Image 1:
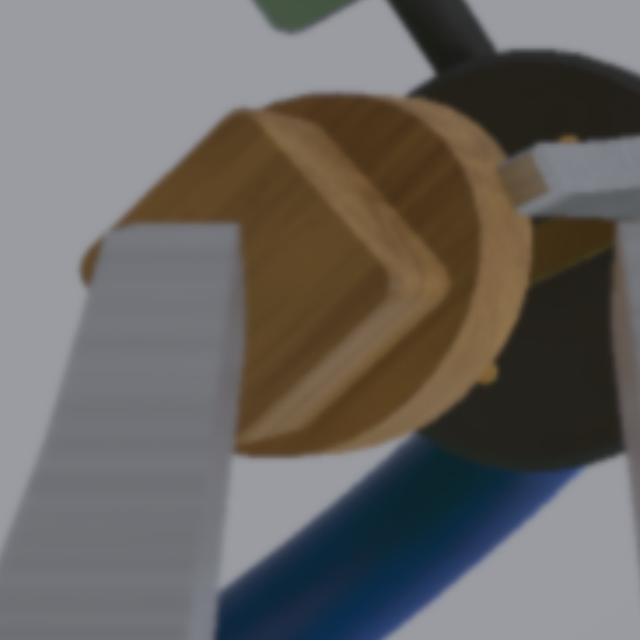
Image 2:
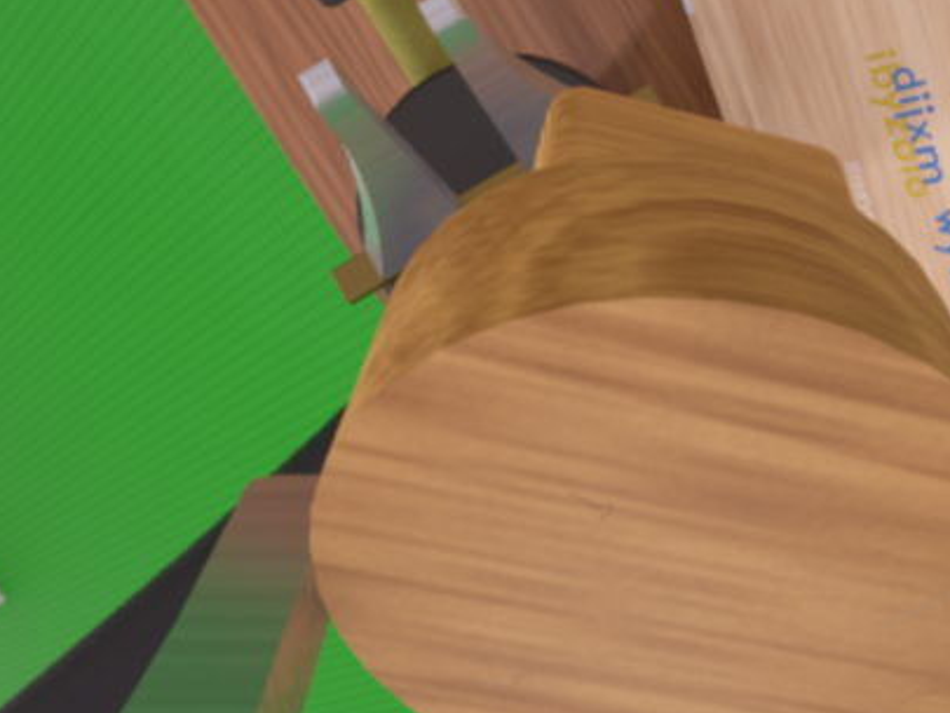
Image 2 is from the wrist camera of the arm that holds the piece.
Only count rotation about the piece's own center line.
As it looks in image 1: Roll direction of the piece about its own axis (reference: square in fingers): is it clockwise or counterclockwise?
counterclockwise
